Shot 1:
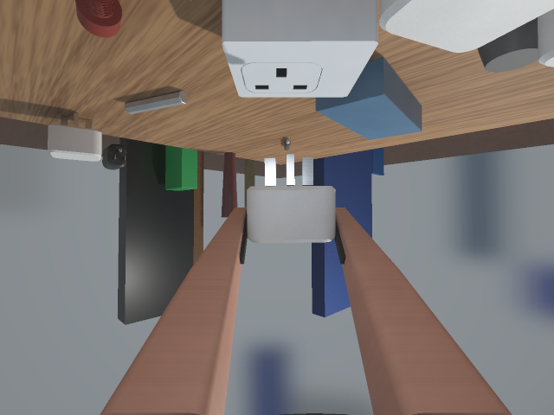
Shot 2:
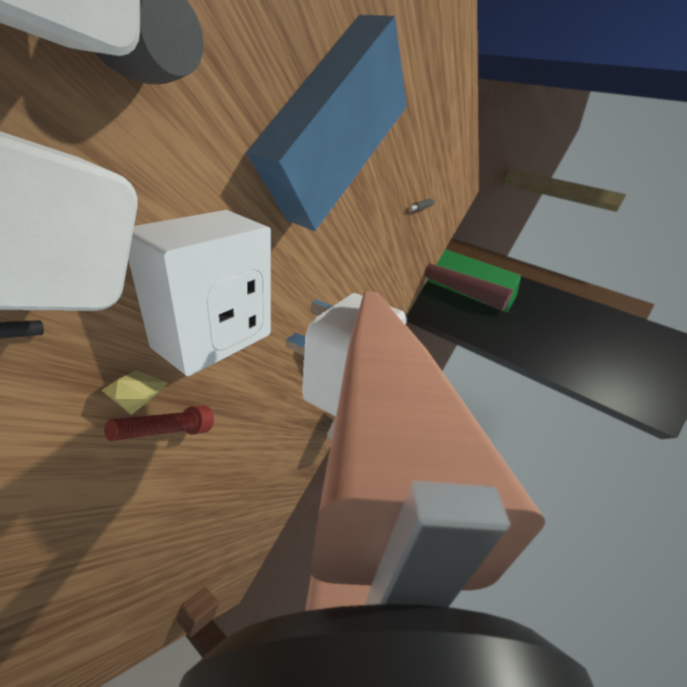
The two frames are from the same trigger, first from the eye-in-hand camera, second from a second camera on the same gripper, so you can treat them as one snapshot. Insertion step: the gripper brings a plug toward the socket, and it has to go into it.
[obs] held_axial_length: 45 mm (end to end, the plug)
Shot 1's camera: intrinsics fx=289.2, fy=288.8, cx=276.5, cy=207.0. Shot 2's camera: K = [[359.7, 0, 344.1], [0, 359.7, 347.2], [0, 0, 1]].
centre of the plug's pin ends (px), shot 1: (289, 155)
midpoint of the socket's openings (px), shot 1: (281, 79)
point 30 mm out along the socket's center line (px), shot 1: (281, 134)
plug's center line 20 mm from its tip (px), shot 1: (289, 192)
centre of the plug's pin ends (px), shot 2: (299, 332)
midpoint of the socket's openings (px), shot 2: (238, 310)
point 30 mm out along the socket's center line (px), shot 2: (277, 334)
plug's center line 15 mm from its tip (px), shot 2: (325, 344)
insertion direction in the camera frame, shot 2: [-0.79, -0.43, 0.43]
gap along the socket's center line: 41.0 mm
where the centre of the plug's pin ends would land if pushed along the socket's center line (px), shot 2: (243, 300)
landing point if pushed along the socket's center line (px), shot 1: (289, 82)

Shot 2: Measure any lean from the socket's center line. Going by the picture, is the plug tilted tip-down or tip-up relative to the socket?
tip-down

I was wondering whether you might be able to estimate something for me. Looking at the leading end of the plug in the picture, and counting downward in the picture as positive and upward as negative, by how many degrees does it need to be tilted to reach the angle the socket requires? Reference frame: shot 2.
-4.2°

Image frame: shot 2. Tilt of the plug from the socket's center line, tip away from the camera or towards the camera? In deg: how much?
3.7° towards

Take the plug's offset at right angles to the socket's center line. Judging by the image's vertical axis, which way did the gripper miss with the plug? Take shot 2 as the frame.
Up

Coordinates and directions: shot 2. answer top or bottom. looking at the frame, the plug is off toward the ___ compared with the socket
top

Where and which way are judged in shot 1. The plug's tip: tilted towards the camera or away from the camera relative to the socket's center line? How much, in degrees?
5.6° towards

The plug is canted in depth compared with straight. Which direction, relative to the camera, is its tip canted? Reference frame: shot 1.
Toward the camera

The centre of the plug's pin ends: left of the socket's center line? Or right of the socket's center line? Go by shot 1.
right

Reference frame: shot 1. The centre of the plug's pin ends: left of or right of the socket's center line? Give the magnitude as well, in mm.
4.5 mm right

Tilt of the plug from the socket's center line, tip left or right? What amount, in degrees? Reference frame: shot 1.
0.4° left
